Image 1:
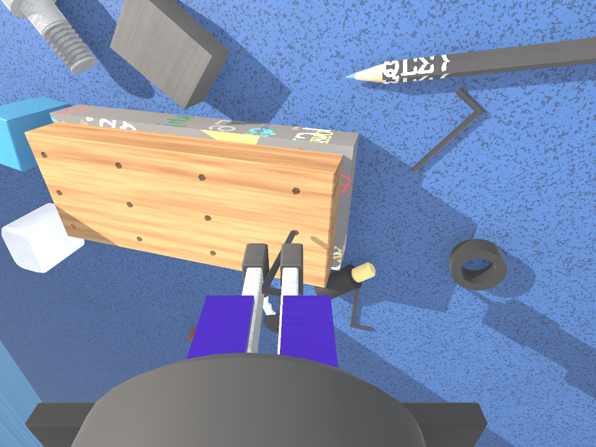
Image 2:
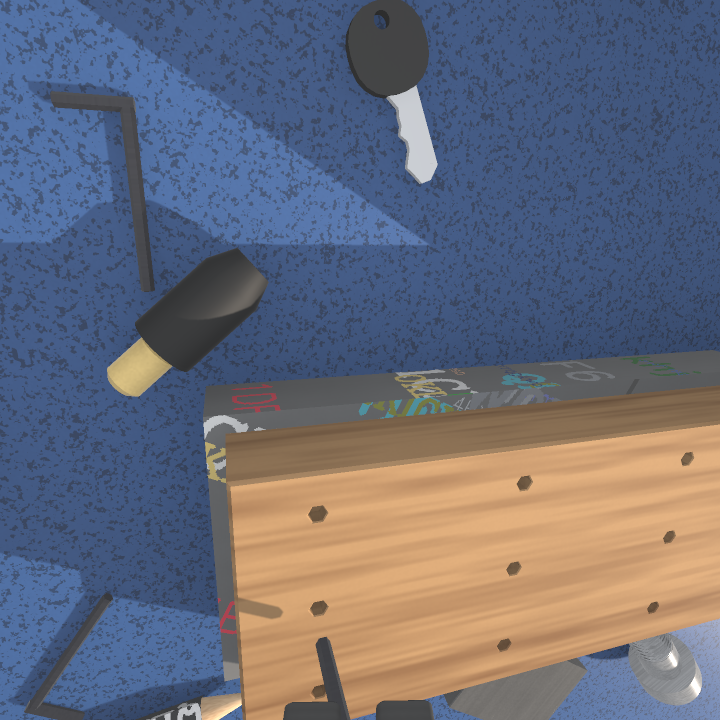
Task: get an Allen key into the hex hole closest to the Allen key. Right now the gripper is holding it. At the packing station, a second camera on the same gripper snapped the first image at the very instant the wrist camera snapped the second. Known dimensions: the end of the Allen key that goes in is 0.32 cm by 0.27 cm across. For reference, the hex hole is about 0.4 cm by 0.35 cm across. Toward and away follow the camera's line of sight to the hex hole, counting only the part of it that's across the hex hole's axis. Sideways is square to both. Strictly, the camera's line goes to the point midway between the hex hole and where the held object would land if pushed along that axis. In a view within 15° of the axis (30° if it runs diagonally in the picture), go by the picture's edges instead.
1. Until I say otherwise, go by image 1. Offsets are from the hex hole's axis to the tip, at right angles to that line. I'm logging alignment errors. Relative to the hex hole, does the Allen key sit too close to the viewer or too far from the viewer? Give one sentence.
It sits too close to the viewer.
